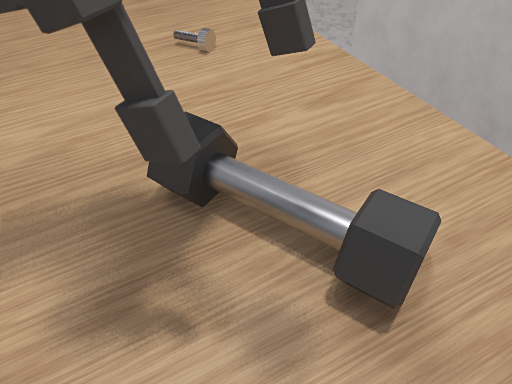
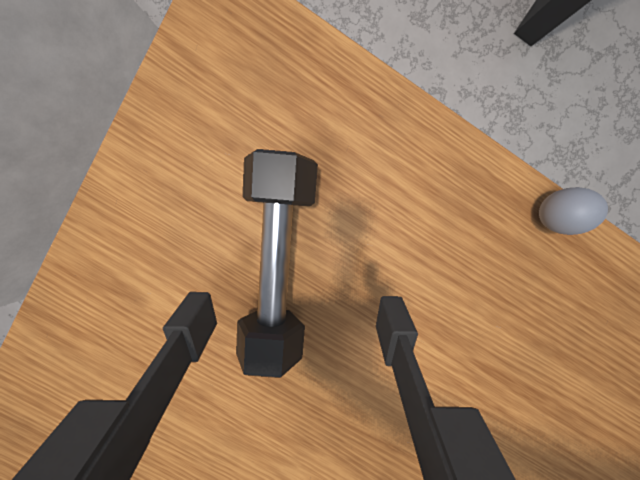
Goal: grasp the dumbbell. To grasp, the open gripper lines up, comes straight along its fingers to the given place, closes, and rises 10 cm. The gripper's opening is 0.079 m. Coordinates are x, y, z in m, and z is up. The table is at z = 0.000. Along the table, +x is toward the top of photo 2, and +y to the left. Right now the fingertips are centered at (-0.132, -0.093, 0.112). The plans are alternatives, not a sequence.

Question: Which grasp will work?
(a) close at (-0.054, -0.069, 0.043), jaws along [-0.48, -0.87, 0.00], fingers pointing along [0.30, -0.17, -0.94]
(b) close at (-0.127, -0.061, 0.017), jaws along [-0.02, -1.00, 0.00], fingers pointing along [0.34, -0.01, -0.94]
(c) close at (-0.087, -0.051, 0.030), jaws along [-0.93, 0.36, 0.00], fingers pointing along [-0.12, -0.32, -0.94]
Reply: (b)

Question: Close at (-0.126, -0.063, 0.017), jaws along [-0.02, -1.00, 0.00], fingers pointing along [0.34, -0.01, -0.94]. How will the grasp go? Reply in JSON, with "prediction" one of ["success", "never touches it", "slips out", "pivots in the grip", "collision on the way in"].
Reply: {"prediction": "success"}

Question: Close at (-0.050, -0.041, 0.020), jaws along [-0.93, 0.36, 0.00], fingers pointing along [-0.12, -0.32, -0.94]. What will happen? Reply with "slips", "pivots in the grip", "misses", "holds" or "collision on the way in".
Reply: slips
